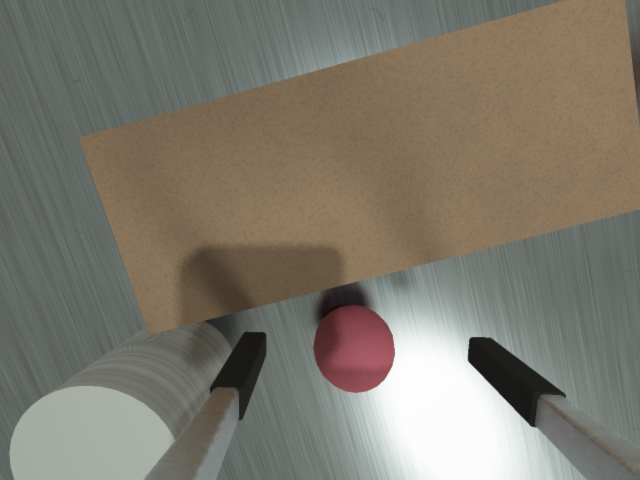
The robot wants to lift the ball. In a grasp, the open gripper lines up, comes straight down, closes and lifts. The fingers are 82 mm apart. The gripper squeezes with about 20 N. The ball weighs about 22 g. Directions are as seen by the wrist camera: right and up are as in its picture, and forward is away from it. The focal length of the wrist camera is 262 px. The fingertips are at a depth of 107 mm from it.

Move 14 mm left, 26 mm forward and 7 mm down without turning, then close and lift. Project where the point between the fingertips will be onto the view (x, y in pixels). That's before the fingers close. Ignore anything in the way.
(330, 339)

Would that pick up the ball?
Yes
